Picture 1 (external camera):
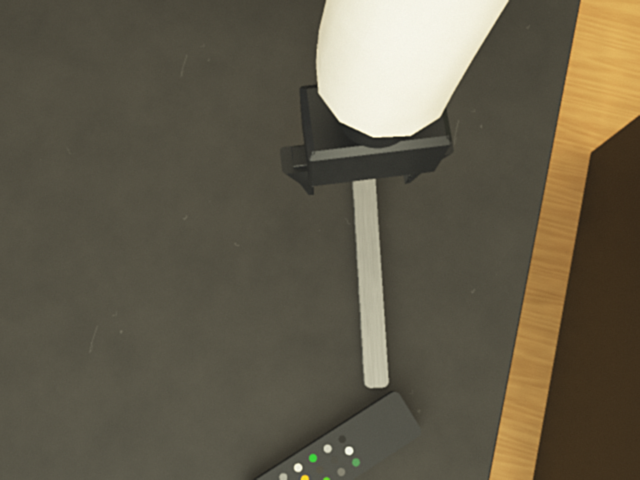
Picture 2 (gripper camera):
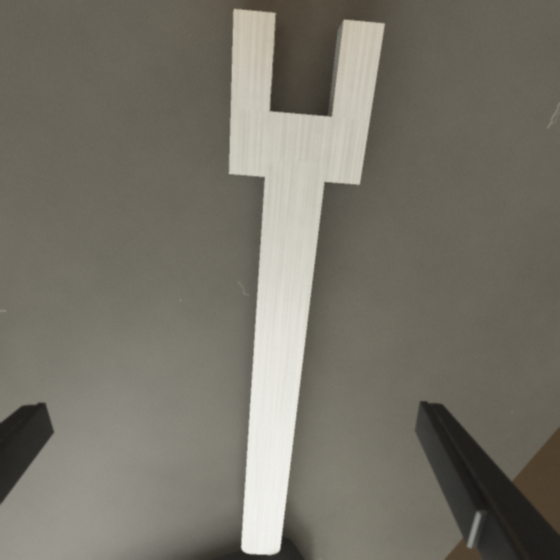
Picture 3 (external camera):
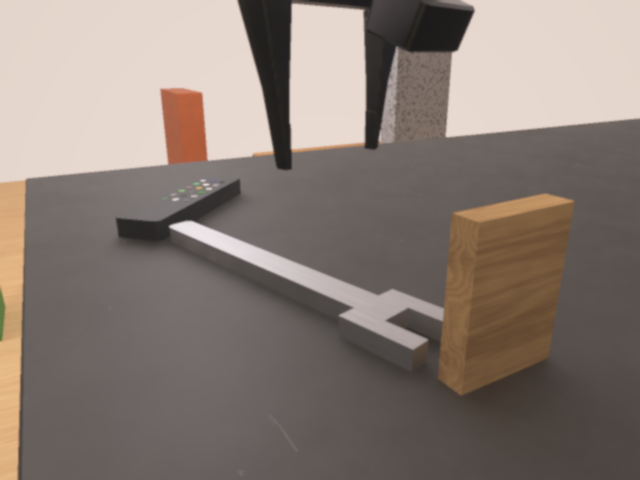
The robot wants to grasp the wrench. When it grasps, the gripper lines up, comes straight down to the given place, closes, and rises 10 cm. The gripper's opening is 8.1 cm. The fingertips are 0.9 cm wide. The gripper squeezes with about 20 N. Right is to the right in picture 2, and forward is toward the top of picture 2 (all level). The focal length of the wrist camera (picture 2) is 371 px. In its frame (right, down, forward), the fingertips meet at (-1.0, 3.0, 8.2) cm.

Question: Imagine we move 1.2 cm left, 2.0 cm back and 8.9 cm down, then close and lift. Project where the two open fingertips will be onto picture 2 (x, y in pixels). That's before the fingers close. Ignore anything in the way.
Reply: (143, 313) and (317, 313)

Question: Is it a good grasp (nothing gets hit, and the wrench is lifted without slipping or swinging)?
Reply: Yes

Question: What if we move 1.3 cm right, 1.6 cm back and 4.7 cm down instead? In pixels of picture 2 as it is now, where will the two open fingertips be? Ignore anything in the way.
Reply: (172, 358) and (400, 357)

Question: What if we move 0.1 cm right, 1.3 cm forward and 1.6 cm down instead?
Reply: (78, 329) and (406, 328)
